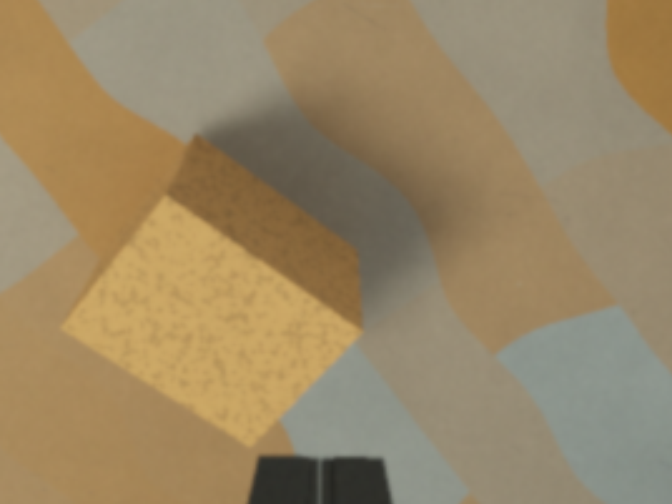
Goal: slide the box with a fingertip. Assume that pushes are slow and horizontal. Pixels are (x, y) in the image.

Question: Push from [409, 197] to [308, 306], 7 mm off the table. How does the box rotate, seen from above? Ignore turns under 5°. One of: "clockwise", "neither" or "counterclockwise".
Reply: clockwise
